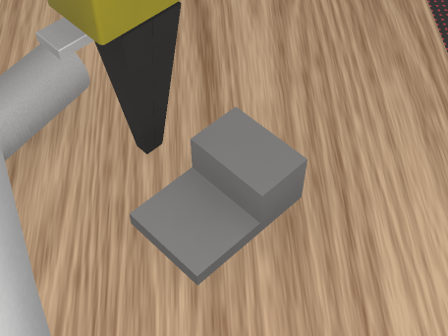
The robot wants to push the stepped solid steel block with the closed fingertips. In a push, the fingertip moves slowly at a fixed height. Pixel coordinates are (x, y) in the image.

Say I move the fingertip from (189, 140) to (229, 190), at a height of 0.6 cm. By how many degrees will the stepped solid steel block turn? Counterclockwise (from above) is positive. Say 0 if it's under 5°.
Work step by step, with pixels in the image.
In the image, it goes mostly down.
The center of mass is at (233, 183). Projected to the push's height, it's at (233, 192).
The push's line passes through the center of mass.
Pushing down, through the center of mass, slides it with almost no turn.
Answer: 0
